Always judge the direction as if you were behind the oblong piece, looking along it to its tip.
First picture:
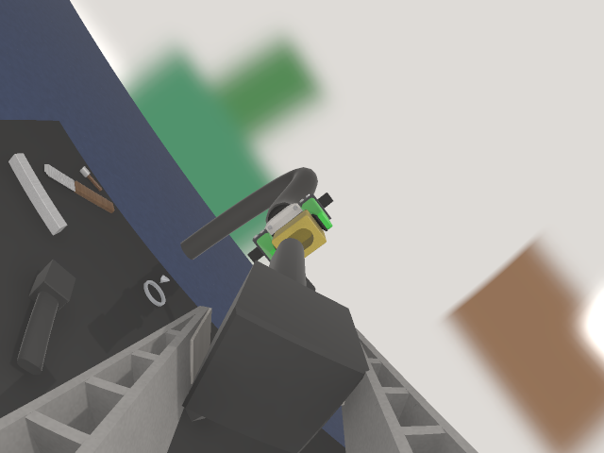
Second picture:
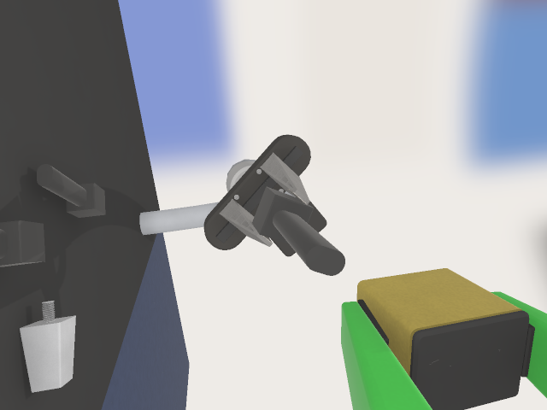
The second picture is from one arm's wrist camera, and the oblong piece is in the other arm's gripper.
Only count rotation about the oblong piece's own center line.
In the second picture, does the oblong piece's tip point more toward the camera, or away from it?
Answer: Toward

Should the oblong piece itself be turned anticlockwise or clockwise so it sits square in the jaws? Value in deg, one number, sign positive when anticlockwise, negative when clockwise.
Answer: 21

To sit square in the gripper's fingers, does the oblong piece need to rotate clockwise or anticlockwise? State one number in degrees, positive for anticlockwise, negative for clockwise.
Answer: 21
